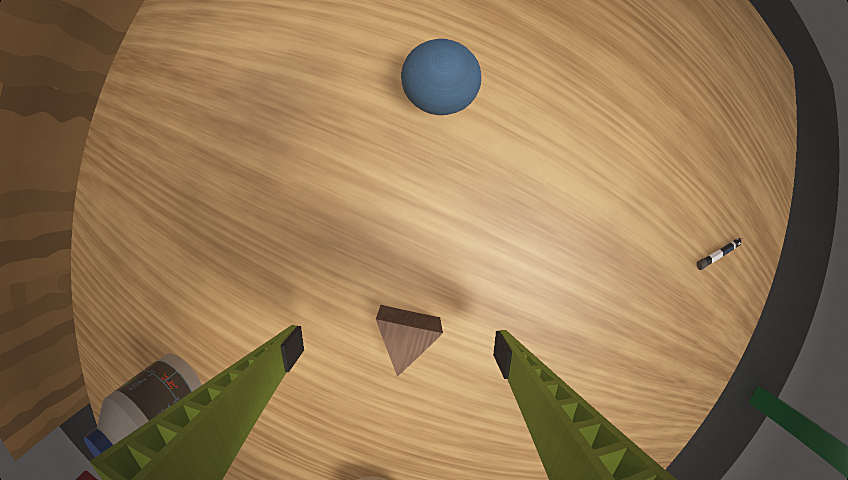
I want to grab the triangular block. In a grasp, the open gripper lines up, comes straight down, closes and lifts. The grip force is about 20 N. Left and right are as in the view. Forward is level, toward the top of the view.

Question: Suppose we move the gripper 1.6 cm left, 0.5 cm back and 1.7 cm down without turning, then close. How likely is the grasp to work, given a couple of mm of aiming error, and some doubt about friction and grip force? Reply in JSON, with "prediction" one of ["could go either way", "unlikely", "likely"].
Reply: {"prediction": "could go either way"}

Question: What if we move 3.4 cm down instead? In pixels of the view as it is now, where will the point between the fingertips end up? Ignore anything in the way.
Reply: [400, 319]

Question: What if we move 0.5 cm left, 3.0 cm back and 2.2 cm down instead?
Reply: [392, 369]

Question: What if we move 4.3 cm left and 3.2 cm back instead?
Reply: [325, 389]
